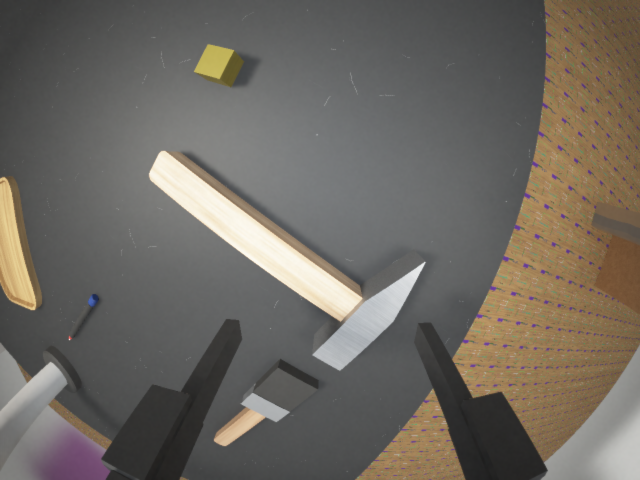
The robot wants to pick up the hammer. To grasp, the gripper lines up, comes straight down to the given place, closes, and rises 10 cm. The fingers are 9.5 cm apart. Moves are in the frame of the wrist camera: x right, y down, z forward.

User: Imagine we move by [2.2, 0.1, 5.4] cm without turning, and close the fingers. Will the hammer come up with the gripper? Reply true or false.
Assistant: true
